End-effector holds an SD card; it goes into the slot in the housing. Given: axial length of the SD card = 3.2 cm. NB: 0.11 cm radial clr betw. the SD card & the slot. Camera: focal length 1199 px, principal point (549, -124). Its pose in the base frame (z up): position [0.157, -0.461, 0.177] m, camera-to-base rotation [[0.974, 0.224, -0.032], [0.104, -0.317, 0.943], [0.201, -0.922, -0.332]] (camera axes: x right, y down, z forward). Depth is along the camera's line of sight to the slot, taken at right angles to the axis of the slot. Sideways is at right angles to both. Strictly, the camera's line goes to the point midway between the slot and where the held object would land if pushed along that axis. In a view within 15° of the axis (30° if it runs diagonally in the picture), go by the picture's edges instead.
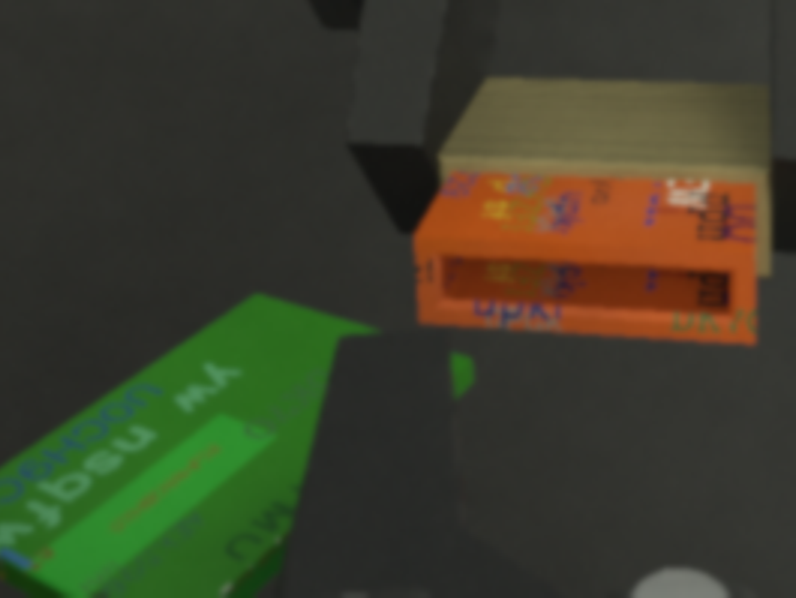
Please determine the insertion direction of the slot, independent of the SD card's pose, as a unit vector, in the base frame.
[0.09, 0.99, -0.11]

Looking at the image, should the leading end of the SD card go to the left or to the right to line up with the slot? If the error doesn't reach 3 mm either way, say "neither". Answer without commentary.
Right

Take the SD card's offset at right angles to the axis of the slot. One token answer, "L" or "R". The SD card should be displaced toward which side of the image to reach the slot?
R

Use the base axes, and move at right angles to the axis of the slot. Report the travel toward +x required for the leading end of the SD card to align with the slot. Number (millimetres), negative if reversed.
17

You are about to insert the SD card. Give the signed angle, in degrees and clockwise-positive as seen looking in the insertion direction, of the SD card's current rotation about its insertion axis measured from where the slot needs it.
-2°

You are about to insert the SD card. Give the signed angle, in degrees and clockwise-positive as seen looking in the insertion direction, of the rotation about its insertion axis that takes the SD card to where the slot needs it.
+2°

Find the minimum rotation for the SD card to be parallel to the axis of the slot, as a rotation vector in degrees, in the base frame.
[-7, 3, 20]

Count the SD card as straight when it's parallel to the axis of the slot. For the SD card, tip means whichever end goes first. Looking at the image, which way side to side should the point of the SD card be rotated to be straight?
Left

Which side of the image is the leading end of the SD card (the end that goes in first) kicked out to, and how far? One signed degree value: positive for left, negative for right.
-19°

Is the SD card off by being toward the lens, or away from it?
Away from the lens, 9 mm.

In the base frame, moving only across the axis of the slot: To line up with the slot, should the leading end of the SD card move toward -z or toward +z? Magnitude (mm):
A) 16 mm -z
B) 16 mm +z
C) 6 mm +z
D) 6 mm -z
C

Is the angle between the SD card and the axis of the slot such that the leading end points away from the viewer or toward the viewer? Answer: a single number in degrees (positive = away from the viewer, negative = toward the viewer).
-10

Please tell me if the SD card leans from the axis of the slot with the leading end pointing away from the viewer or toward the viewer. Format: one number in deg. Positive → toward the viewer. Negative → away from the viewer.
10
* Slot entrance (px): (581, 289)
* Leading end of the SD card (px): (360, 333)
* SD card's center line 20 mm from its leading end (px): (183, 476)
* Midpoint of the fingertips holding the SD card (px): (153, 499)
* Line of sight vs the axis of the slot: 31 degrees
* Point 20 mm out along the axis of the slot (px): (542, 431)
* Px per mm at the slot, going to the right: 11.3
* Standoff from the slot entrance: 7 mm
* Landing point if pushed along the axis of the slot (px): (384, 291)
